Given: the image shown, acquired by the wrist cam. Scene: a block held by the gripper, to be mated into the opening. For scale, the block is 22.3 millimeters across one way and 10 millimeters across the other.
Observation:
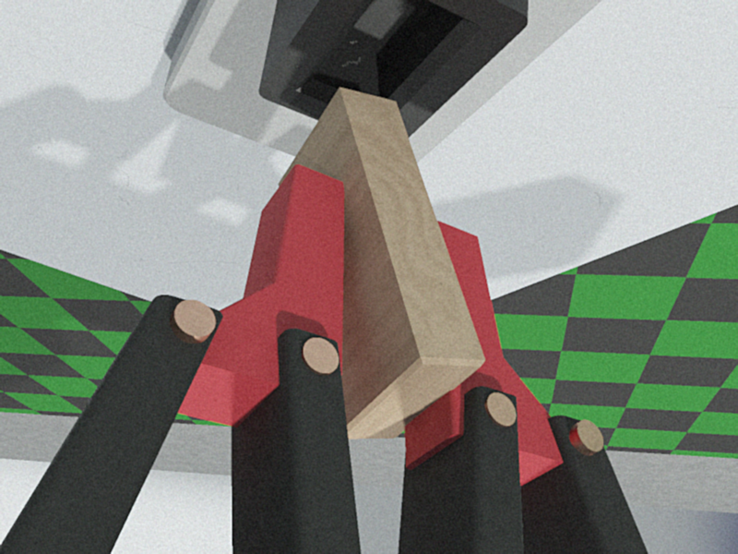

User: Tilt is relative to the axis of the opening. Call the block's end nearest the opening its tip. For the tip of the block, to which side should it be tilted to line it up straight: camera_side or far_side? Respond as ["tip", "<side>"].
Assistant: ["tip", "camera_side"]
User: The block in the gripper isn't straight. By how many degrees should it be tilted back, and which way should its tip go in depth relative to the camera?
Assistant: 8.1°, tip toward the camera
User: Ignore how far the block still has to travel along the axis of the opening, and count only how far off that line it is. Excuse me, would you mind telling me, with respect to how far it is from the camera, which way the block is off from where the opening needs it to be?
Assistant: Too far from the camera
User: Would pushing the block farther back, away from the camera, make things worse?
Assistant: Yes
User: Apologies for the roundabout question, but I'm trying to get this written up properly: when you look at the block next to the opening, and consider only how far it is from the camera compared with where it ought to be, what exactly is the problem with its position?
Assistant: It's too far from the camera
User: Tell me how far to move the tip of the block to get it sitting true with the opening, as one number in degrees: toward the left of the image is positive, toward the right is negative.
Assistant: -18.4°
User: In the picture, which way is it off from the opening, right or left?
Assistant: left
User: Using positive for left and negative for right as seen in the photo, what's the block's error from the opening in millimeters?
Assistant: +6 mm
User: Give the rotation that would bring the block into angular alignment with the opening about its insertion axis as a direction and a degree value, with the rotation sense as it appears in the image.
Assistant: anticlockwise 1.8 deg
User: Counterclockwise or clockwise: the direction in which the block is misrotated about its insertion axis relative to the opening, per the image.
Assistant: clockwise
